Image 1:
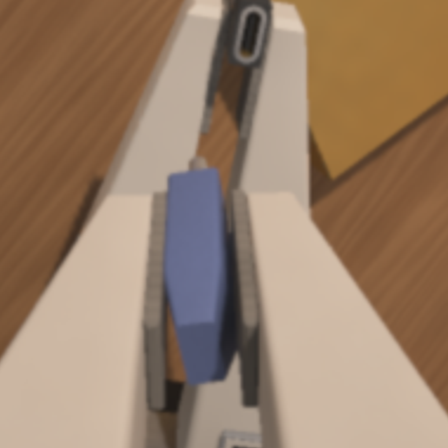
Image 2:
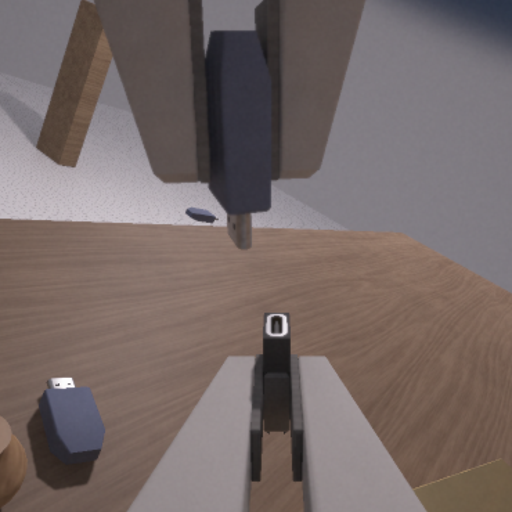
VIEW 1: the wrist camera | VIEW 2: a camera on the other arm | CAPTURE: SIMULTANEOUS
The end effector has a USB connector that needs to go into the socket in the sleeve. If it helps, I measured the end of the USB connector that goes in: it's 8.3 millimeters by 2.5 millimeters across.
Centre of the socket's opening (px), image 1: (250, 34)
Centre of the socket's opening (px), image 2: (276, 324)
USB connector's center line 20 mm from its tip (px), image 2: (235, 116)

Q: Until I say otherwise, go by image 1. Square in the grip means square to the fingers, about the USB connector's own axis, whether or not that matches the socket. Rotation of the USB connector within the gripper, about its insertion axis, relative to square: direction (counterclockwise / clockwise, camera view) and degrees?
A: counterclockwise, 9°

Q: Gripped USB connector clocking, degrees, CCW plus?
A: +9°
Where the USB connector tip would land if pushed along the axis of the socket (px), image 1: (198, 109)
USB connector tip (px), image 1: (201, 179)

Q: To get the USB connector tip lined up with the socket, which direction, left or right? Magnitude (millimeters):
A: Right, 10.1 mm

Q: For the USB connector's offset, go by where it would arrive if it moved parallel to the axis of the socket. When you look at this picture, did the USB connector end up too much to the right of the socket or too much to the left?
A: left

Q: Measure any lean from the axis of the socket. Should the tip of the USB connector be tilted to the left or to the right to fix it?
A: The tip should be tilted to the left.

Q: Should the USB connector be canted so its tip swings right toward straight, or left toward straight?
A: Left

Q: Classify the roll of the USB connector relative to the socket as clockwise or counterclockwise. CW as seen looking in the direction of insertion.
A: Counterclockwise
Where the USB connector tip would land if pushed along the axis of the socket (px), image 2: (242, 363)
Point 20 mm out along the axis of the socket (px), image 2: (276, 234)

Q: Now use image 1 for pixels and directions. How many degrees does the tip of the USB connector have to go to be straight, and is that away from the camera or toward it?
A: 6°, away from the camera

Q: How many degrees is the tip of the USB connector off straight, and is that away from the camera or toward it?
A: 6°, toward the camera
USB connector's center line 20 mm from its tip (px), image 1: (201, 278)
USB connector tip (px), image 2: (239, 240)

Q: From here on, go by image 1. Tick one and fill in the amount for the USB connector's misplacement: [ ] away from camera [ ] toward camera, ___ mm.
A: Away from camera, 12.5 mm

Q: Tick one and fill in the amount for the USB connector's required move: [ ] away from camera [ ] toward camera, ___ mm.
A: Toward camera, 12.5 mm
